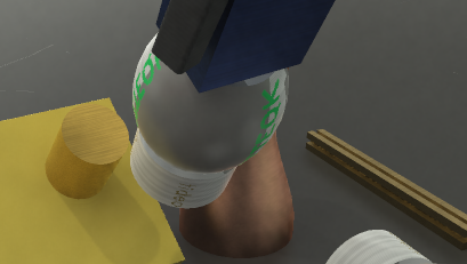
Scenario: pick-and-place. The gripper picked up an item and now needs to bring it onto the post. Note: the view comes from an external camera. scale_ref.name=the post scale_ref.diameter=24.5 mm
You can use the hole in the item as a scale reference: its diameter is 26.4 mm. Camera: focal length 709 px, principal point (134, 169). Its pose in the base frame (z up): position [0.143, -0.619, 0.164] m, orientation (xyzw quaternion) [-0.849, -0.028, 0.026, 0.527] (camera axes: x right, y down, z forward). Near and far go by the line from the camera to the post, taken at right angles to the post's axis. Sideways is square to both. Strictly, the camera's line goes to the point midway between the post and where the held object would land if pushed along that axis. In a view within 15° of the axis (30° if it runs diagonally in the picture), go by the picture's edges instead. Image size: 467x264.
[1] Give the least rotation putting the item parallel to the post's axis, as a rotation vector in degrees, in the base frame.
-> [3, 8, 4]

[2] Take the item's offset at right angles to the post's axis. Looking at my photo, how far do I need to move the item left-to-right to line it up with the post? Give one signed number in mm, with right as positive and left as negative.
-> -30.4 mm

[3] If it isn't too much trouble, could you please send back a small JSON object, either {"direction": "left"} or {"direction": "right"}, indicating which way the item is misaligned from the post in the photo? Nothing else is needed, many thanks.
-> {"direction": "right"}

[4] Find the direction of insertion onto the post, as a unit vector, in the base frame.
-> [-0.36, 0.52, -0.78]

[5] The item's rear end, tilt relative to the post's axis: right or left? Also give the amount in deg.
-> Left, 9°

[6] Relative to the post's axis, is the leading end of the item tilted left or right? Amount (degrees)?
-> Right, 9°

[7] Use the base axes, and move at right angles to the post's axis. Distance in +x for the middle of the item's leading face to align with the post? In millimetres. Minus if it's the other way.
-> -27.2
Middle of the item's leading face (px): (180, 164)
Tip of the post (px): (95, 133)
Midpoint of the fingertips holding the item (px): (233, 21)
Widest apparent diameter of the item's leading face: 101 px
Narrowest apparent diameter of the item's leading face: 82 px
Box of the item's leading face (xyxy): [129, 123, 228, 208]
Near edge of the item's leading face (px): (158, 201)
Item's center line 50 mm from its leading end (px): (217, 70)
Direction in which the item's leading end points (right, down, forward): [-0.16, 0.53, 0.83]
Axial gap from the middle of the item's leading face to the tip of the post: 6.7 mm
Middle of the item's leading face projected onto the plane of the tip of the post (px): (173, 173)
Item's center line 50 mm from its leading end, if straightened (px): (242, 83)
